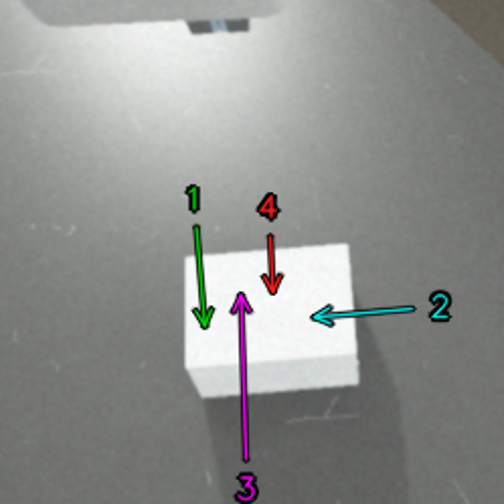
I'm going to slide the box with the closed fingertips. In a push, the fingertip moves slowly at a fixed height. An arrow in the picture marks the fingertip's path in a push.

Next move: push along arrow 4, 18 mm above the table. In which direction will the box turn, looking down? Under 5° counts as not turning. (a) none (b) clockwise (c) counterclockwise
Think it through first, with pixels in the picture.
The push goes from [270, 236] to [272, 292].
In the picture, it goes mostly down.
The center of mass is at [273, 321].
The push's line passes through the center of mass.
Pushing down, through the center of mass, slides it with almost no turn.
Answer: a
